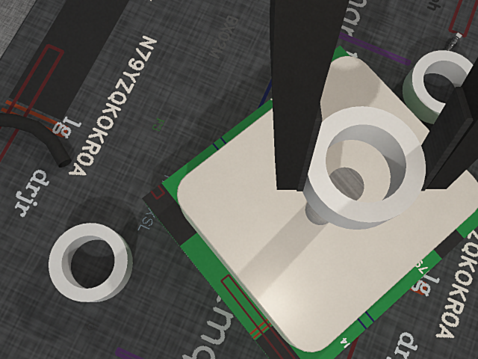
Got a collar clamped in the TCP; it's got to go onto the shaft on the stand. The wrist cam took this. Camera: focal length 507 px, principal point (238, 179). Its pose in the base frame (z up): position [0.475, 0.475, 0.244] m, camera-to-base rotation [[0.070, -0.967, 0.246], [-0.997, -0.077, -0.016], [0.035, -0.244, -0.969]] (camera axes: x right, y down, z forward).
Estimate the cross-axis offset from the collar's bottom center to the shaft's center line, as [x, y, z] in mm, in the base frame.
[-2.1, 1.2, 0.0]
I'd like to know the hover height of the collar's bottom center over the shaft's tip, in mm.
5.2
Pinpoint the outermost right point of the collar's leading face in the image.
(408, 175)
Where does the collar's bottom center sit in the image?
(353, 175)
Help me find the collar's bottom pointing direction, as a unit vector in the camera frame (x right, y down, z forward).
[-0.03, 0.24, 0.97]
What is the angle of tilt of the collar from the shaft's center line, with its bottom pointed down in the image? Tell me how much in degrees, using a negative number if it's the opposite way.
-0.2
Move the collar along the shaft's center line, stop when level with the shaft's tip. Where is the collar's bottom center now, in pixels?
(349, 179)
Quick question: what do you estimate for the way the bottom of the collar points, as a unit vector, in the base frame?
[0.00, -0.01, -1.00]
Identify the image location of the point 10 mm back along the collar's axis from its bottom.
(362, 166)
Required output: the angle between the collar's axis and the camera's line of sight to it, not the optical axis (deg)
20.3
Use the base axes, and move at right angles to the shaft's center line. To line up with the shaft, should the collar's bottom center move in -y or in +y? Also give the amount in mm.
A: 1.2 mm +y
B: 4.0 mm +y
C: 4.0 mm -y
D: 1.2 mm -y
A
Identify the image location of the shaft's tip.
(345, 185)
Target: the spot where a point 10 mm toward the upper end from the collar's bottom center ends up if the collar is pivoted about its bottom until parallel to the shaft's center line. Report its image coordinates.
(362, 166)
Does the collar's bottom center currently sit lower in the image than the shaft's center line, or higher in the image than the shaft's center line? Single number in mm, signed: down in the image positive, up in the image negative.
-2.0
